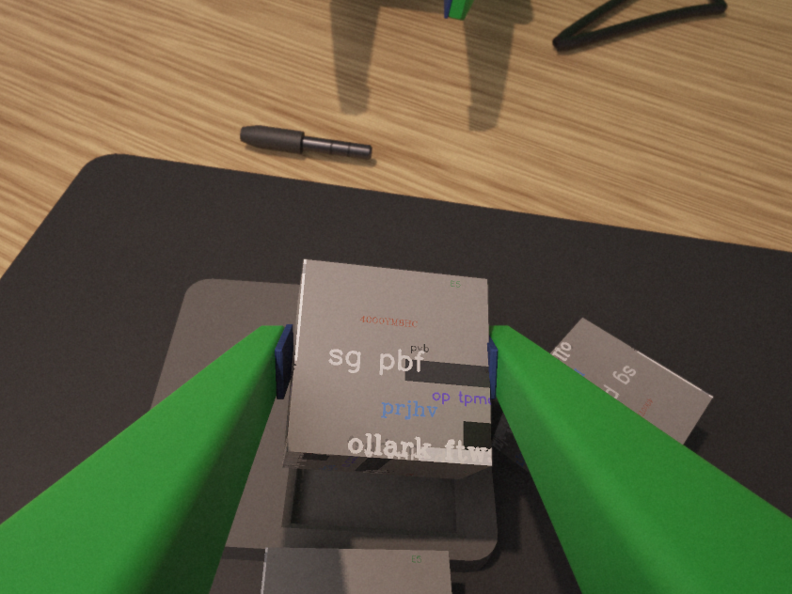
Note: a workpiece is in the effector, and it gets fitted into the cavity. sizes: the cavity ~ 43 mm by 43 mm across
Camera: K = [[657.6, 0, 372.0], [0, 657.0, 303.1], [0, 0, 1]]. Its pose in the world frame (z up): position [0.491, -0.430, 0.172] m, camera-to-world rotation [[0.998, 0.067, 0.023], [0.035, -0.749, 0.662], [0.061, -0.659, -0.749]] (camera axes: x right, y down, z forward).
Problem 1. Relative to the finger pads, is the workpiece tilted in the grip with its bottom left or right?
Left
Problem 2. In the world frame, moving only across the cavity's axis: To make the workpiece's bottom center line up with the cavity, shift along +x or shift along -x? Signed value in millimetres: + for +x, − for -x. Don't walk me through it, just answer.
2.2
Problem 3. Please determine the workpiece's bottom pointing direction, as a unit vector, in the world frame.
[-0.11, 0.33, -0.94]
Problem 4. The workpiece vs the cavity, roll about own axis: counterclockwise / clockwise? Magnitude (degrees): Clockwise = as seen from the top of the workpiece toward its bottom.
Counterclockwise, 2°
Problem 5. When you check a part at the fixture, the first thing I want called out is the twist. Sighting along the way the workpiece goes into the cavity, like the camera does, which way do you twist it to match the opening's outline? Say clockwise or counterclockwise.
clockwise
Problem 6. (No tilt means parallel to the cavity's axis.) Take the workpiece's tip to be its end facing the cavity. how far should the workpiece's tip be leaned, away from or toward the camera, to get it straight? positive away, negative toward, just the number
-19°
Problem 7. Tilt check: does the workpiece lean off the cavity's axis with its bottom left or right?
Left
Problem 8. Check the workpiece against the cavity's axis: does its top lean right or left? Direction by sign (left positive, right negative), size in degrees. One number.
-8
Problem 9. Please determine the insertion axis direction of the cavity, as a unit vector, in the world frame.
[0.00, 0.00, -1.00]
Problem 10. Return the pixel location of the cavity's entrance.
(376, 449)
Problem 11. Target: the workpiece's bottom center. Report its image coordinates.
(376, 386)
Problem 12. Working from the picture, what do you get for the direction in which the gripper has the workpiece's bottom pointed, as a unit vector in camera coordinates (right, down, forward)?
[-0.16, 0.36, 0.92]
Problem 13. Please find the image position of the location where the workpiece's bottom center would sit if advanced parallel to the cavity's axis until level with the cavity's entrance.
(368, 448)
